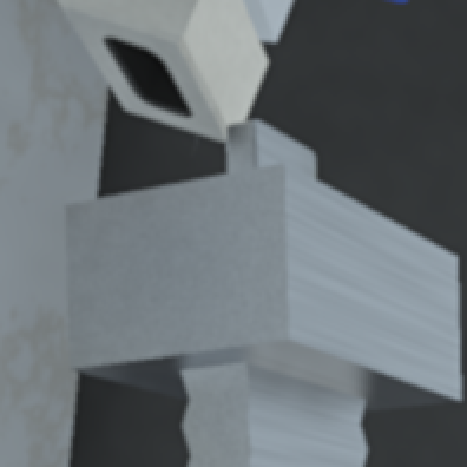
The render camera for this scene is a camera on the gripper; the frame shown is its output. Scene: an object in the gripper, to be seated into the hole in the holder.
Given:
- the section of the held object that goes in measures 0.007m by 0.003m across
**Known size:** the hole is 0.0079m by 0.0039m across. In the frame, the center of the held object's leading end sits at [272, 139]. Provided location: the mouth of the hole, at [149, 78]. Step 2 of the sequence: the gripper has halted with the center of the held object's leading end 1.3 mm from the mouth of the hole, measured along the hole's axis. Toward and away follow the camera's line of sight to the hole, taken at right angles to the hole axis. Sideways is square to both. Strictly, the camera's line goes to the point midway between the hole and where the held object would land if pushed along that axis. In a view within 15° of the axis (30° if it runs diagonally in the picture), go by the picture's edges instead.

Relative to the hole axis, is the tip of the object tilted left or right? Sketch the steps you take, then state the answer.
Tip at [272, 139]
20 mm back along its center line: [278, 397]
If it were straight, that would be at [181, 371]
The difference has a component of 100.4 px right
At about 14.75 px/mm, that's 100.4 / 14.75 = 6.8 mm
Its back end leans asin(6.8 / 20) = 20° that way, so its tip points left
So: left
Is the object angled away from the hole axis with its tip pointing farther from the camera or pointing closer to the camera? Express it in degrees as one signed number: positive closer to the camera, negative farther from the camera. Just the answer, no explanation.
0
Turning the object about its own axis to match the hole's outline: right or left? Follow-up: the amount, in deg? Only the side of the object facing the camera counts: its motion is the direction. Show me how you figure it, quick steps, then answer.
Across its tip, its midline runs from [256, 143] to [288, 136]
Matched to the hole, that would run from [251, 139] to [292, 140]
So it's rolled about 26° left
So: right, 26°
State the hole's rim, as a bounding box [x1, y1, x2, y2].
[102, 35, 192, 118]
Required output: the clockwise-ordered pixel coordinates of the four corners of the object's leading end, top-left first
[222, 124], [254, 117], [319, 154], [288, 160]
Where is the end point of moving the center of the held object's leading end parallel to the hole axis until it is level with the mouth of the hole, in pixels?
[277, 125]
